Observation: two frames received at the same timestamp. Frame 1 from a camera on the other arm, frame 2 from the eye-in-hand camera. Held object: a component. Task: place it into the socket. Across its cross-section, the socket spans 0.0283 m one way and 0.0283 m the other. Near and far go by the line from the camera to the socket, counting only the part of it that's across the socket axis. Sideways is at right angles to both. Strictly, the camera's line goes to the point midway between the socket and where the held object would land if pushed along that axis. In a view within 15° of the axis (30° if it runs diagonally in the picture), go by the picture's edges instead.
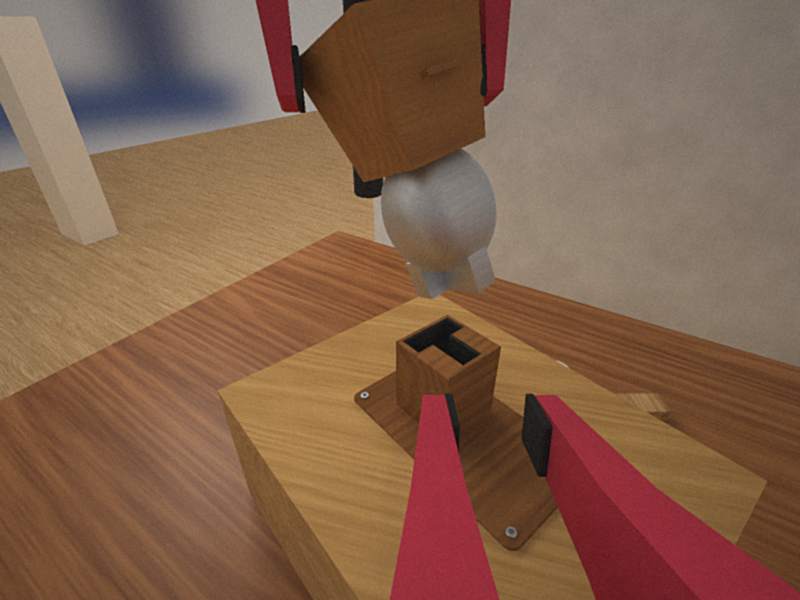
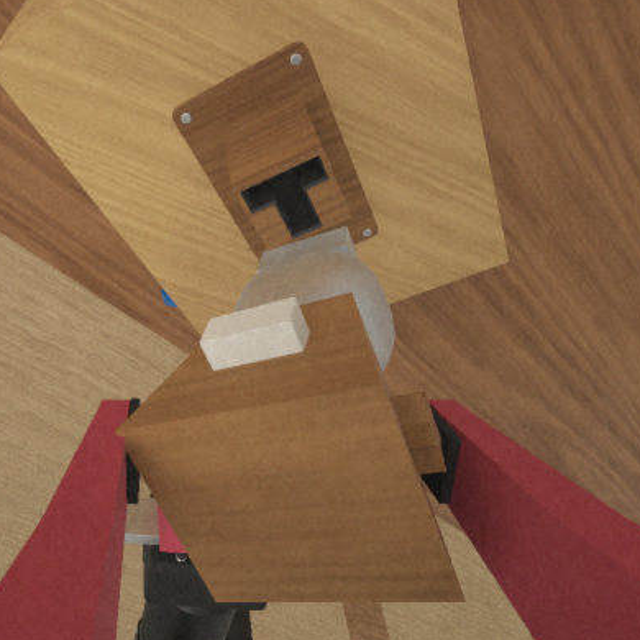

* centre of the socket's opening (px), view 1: (448, 343)
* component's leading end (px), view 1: (463, 285)
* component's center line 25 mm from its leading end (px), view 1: (444, 228)
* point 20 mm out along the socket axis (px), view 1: (450, 307)
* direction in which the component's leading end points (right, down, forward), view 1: [0.34, 0.87, 0.35]
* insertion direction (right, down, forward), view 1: [0.00, 0.84, 0.54]
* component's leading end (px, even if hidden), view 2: (318, 274)
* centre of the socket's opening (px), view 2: (293, 204)
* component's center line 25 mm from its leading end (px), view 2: (313, 311)
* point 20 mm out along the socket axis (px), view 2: (303, 237)
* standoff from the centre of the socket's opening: 33.8 mm
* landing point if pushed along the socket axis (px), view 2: (299, 215)
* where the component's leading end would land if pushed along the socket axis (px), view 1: (457, 349)
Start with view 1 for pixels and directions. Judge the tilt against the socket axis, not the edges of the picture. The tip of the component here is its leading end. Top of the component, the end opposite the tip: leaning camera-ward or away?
Away
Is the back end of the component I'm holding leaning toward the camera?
No.
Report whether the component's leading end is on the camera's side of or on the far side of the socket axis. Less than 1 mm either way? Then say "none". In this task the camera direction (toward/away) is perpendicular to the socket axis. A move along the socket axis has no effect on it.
camera's side
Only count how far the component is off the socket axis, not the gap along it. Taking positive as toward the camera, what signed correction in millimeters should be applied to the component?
-3.5 mm
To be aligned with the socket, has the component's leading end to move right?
no
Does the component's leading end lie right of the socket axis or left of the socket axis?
right
